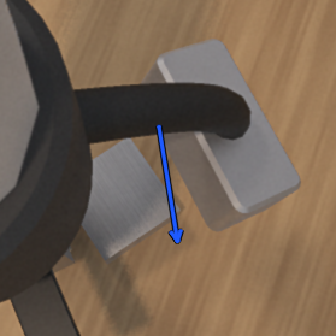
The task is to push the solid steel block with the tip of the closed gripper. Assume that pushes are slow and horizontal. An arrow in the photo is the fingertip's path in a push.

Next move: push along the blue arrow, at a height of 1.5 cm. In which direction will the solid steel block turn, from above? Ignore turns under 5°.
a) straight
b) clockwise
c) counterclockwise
b
